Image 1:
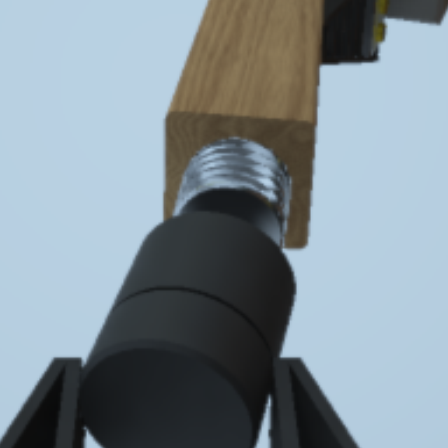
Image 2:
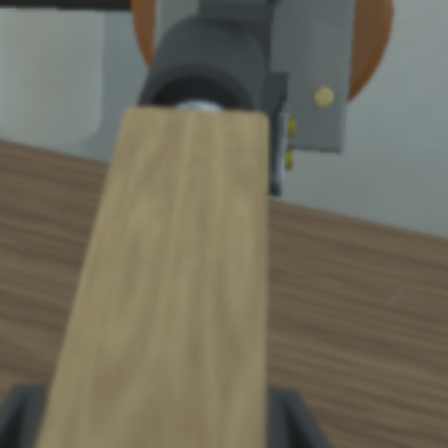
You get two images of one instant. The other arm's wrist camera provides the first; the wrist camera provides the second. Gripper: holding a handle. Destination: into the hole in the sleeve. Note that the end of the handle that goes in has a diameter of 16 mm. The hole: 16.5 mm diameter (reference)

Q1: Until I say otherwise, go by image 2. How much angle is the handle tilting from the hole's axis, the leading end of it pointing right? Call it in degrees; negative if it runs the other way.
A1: -2

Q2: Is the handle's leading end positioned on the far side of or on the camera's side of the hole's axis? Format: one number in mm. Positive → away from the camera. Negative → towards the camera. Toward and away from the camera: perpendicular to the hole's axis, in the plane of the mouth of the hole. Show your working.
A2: Image 2: leading end at (197, 146), hole at (195, 119)
Image 1: leading end at (227, 233), hole at (215, 279)
Let g be the gap along the axis, d the offset away from image 2's camera, and s the offset to the right in image 2
s ≈ 1.3 mm
In image 2 it looks 4.1 mm out along the axis: 0.43 g + 0.9 d - 0.01 s = 4.1
In image 1 it looks 6.5 mm out along the axis: 0.64 g + 0.33 d - 0.7 s = 6.5
Solving: g = 12.2 mm, d = -1.3 mm
So: -1.3

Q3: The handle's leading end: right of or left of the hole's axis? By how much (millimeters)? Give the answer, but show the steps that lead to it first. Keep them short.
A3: Leading end at (197, 146), hole at (195, 119)
Gap along the axis ≈ 12.3 mm
Pushed straight in, it lands at (204, 115)
Its miss has a component of 7.9 px right
Scale that way ≈ 5.86 px/mm
Offset = 7.9 / 5.86 = 1.3 mm
So: 1.3 mm right
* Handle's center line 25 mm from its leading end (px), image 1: (244, 147)
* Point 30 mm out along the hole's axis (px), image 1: (259, 158)
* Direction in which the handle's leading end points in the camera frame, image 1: [-0.14, 0.42, -0.90]
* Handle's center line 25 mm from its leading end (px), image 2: (189, 204)
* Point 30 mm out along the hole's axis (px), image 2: (174, 202)
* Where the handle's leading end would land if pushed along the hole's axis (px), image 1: (207, 288)
